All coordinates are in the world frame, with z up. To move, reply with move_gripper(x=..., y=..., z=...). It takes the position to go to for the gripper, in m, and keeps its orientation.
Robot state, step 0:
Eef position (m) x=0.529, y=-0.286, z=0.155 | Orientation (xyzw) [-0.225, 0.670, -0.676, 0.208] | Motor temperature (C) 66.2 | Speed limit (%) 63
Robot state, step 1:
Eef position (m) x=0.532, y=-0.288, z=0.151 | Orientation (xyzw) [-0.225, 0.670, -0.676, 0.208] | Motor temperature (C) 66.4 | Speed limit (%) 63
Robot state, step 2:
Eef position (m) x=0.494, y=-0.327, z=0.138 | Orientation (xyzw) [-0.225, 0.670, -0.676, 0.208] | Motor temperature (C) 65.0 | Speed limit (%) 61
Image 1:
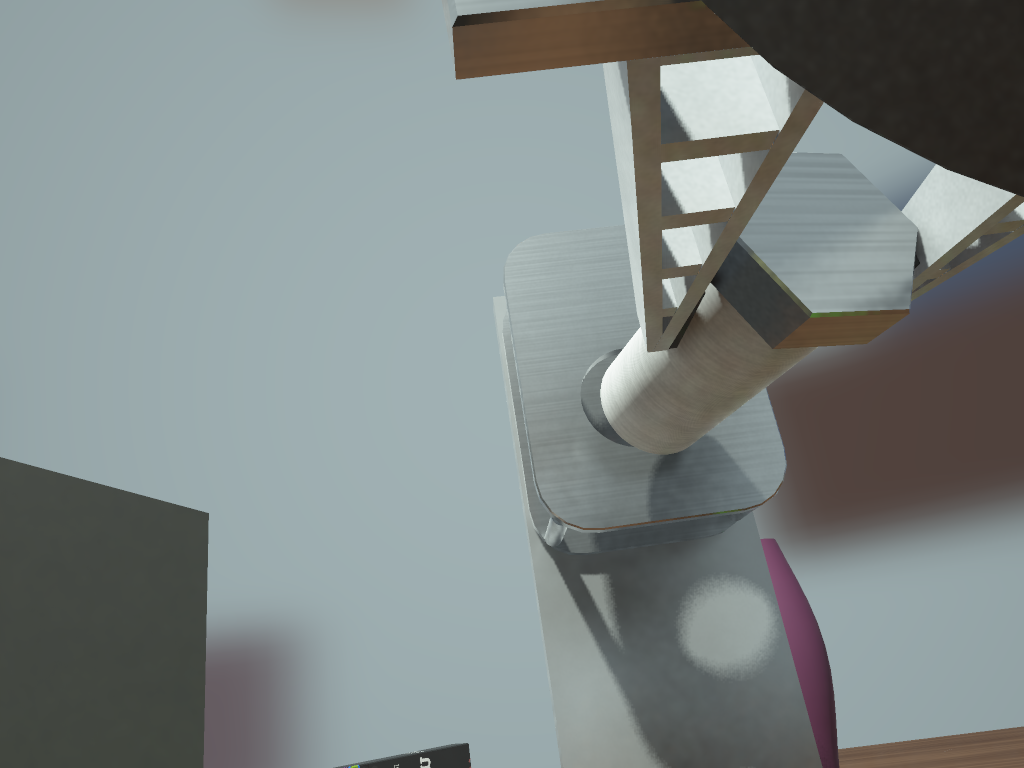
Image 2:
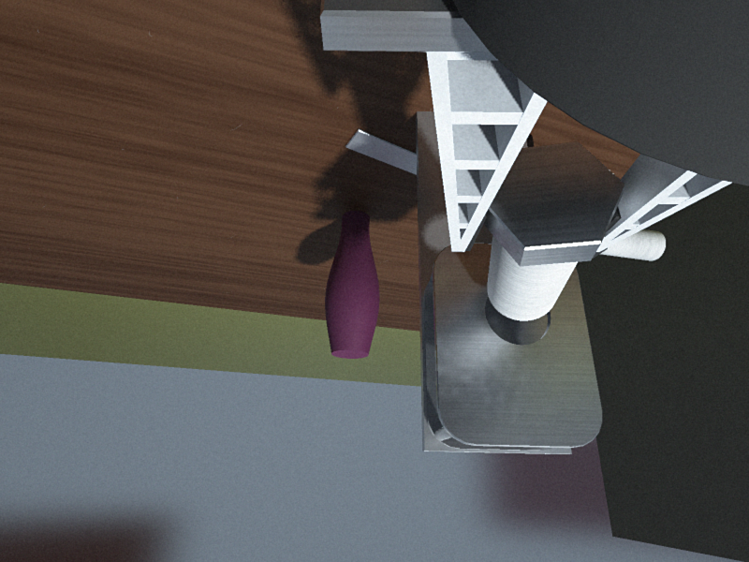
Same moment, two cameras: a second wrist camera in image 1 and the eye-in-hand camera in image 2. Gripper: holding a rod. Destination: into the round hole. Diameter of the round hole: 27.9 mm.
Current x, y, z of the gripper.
x=0.494, y=-0.327, z=0.138
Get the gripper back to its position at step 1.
move_gripper(x=0.532, y=-0.288, z=0.151)
